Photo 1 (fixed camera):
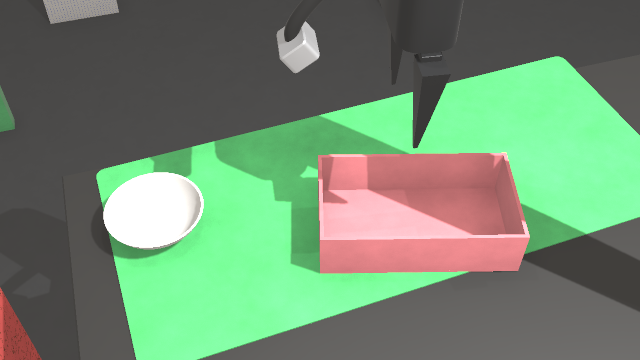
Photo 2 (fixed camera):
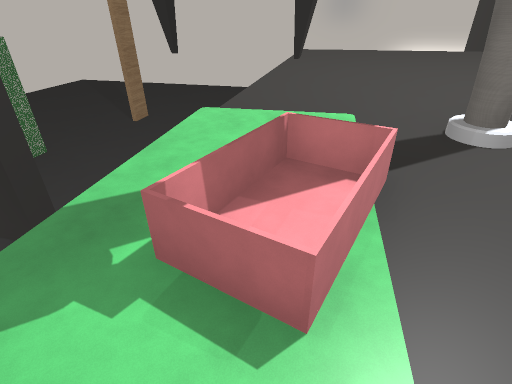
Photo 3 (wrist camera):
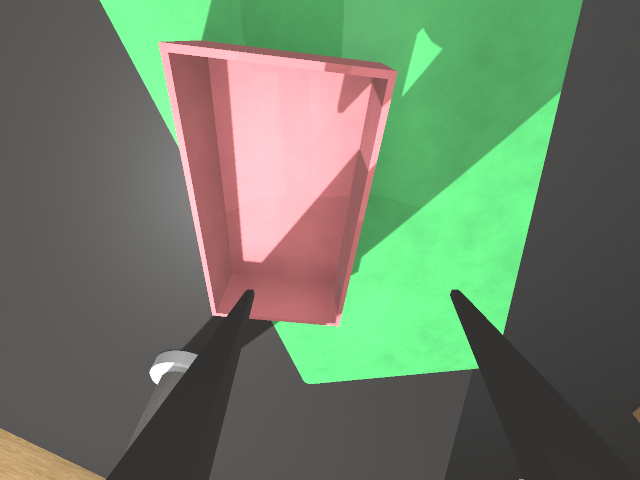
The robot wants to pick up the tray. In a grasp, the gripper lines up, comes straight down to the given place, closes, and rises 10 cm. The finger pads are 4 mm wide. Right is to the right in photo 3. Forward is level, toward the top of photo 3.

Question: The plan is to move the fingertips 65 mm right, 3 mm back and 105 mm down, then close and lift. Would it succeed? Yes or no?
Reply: No
